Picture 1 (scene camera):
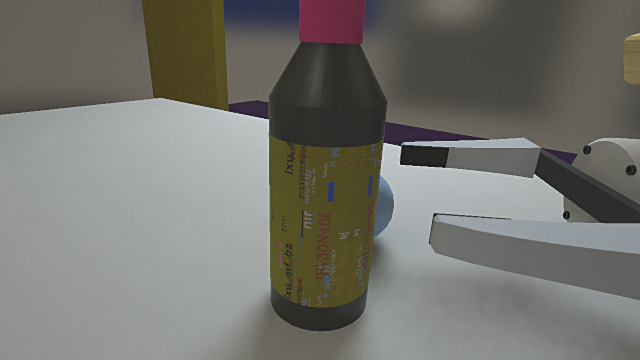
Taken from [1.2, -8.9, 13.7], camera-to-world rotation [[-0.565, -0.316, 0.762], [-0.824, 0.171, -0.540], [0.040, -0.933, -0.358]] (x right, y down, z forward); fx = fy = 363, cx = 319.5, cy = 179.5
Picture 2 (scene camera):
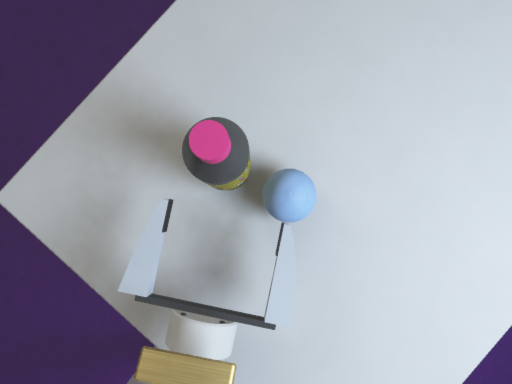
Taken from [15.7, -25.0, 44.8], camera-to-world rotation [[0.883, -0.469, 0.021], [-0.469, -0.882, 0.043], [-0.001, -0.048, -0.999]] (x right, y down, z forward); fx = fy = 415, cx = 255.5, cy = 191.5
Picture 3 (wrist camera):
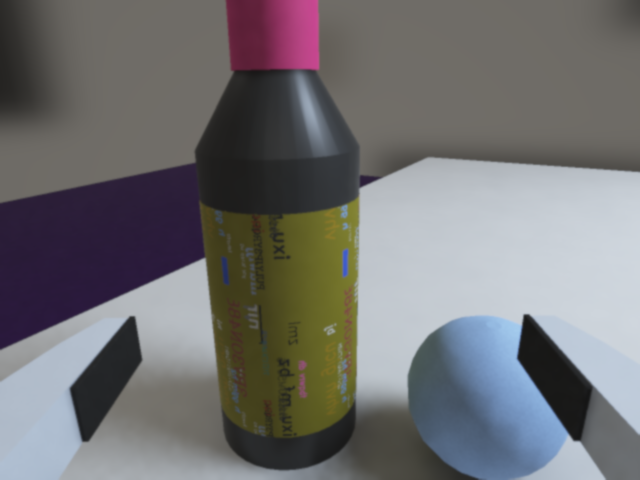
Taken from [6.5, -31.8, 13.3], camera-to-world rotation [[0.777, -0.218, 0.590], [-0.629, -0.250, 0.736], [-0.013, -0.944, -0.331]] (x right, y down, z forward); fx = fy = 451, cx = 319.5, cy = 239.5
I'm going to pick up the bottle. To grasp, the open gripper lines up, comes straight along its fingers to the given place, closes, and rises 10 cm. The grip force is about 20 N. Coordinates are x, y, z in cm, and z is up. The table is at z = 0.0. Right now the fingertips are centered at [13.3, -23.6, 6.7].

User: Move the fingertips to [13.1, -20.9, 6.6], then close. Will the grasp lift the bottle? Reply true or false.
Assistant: false
